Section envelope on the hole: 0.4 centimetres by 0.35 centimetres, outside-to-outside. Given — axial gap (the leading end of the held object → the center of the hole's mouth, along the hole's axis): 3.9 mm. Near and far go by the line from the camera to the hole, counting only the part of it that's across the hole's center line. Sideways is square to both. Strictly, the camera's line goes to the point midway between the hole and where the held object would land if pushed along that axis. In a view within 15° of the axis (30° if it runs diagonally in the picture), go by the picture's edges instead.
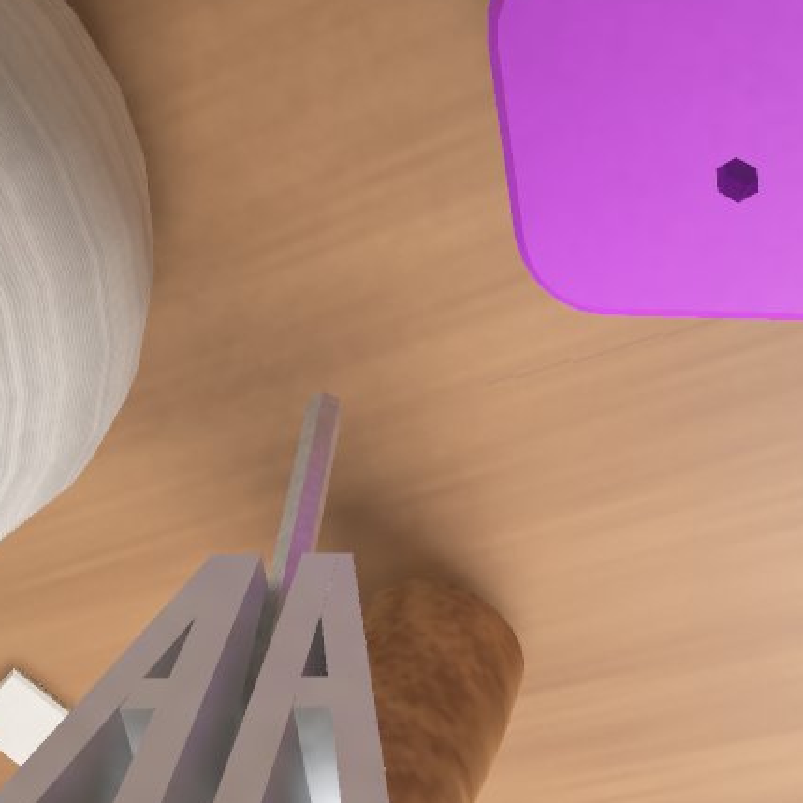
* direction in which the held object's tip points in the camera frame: [-0.03, -0.66, 0.75]
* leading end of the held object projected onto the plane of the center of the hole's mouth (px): [341, 385]
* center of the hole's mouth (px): [737, 180]
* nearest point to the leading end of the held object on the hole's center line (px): [728, 197]
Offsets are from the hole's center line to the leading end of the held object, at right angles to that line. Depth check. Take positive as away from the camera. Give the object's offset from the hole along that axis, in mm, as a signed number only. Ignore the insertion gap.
+41.4
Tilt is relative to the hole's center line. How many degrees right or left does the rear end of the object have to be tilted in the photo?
17° left.
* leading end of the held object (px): [325, 404]
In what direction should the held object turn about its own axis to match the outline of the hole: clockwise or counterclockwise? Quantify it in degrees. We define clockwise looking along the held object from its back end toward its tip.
6 degrees counterclockwise
